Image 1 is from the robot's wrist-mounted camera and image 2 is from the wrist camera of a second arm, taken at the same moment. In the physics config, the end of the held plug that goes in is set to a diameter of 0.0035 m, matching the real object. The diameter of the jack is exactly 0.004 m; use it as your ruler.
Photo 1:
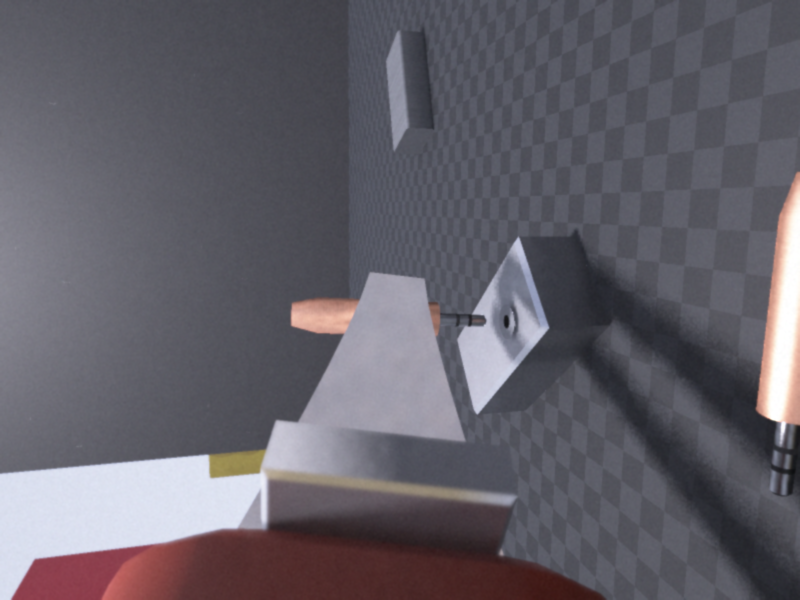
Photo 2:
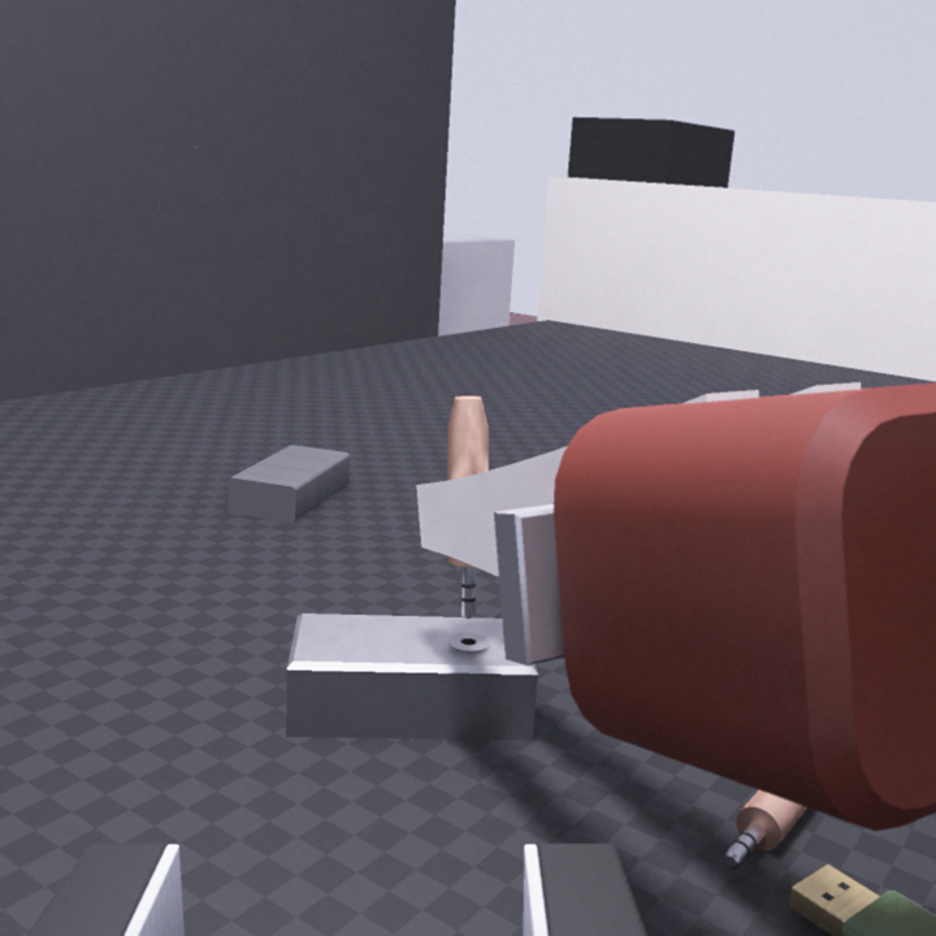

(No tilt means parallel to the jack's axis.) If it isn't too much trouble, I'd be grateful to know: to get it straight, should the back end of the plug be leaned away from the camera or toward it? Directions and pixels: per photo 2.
Toward
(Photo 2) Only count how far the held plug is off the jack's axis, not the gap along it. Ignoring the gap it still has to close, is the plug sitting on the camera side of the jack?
No
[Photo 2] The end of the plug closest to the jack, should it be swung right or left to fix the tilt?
It should be swung left.
